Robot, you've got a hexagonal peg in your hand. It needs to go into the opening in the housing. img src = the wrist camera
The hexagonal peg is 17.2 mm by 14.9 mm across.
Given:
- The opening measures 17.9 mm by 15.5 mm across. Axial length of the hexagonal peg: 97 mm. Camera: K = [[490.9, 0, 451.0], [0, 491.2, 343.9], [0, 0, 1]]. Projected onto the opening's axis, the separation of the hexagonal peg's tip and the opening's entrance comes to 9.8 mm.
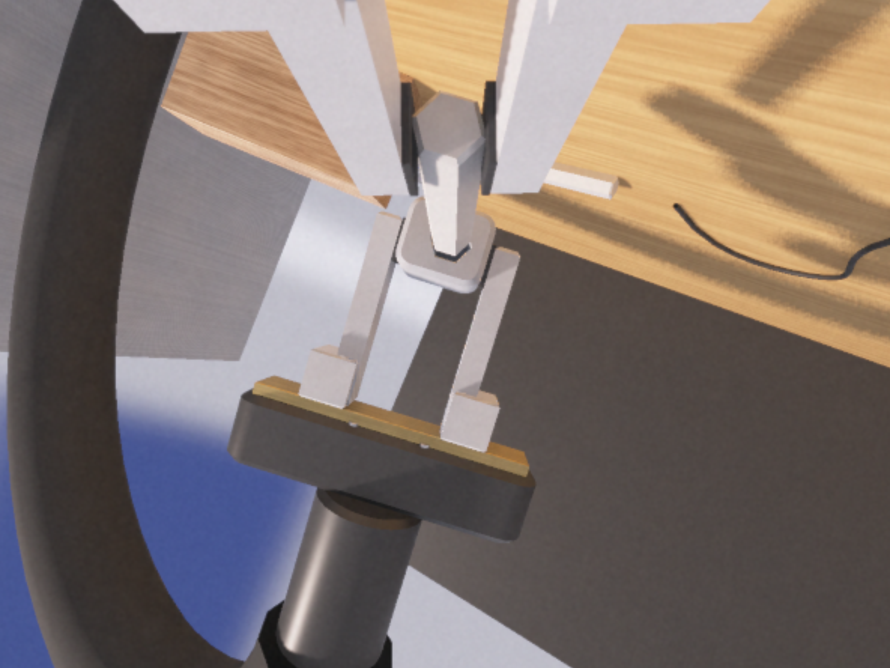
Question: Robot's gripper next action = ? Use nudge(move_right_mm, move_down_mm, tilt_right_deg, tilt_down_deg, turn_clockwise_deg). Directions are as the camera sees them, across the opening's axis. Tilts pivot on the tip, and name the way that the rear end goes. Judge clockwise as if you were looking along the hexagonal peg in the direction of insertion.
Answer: nudge(0.1, 0.1, 0, 0, 0)
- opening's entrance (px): (450, 241)
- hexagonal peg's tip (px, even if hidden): (450, 236)
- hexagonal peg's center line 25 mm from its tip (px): (450, 219)
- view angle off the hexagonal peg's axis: 14°
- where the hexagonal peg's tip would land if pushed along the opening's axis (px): (450, 241)
